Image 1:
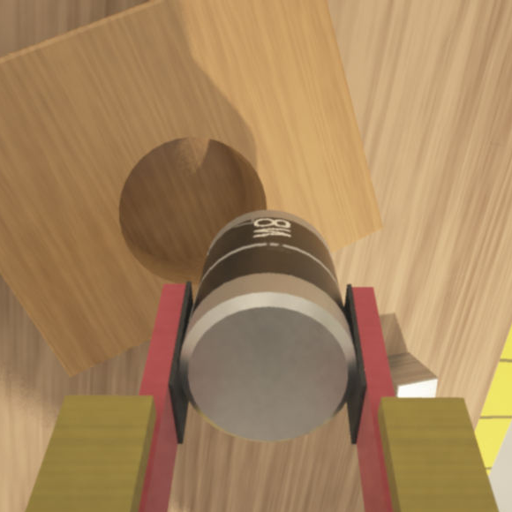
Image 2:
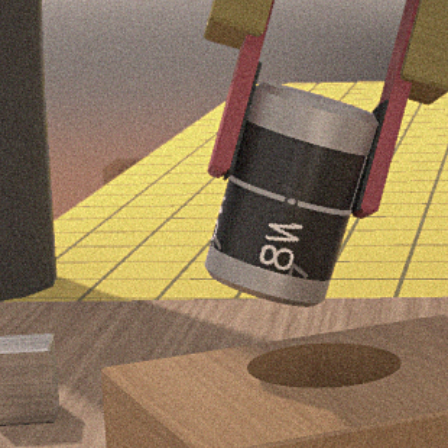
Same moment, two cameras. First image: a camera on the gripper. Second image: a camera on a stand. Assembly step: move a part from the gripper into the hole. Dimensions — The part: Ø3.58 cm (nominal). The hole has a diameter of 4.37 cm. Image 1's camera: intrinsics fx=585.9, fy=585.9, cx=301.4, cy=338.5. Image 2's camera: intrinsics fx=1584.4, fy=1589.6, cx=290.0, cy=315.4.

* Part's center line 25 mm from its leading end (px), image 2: x=287, y=204
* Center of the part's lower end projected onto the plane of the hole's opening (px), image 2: x=265, y=355
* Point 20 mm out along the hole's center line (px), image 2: x=321, y=295
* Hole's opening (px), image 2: x=324, y=364
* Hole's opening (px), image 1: x=196, y=214
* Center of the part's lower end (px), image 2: x=262, y=288
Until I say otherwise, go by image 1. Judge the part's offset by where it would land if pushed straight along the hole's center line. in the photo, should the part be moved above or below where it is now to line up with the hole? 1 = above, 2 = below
1
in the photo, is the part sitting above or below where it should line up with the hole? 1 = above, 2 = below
2
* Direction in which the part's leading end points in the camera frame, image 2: [-0.28, 0.94, 0.19]
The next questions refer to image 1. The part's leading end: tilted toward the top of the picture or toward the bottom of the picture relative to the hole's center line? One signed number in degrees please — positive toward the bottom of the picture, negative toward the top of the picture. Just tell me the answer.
-2
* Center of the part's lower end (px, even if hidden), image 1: x=269, y=269
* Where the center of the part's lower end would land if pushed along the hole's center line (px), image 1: x=249, y=248
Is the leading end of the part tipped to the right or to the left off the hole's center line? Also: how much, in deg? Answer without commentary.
19° right
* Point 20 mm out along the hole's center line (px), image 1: x=212, y=233
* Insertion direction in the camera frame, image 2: [0.04, 0.97, 0.26]
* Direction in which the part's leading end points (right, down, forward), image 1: [-0.04, -0.49, 0.87]
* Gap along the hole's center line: 2.0 cm
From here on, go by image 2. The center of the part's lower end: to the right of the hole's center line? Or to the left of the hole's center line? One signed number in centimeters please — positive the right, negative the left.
-1.7
